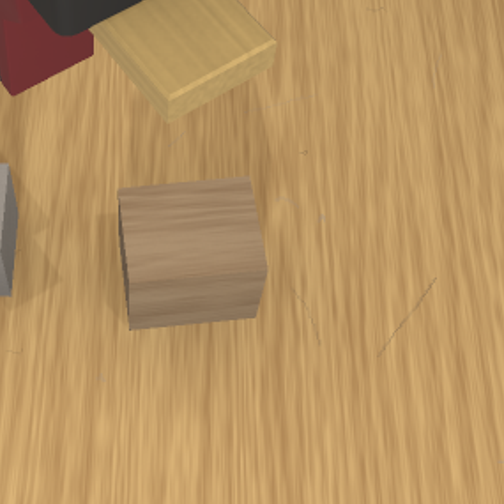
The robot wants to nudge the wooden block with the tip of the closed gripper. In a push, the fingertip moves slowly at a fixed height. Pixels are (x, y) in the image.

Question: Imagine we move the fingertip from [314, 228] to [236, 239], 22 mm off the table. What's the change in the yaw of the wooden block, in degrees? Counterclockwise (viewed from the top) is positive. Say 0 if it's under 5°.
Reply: 0
